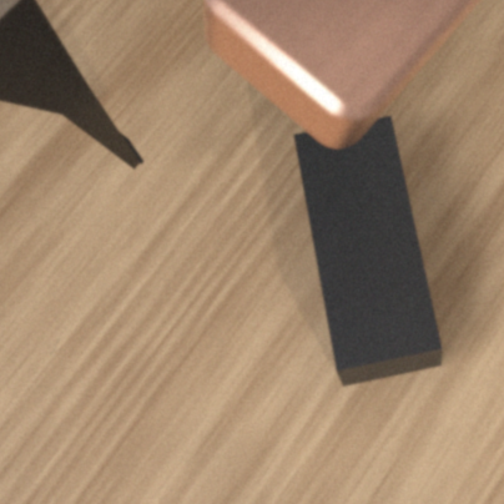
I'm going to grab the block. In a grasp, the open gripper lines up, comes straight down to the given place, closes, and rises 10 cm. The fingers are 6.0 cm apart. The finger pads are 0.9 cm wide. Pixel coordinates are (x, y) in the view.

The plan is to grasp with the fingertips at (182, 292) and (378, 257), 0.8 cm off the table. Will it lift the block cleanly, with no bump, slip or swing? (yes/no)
no
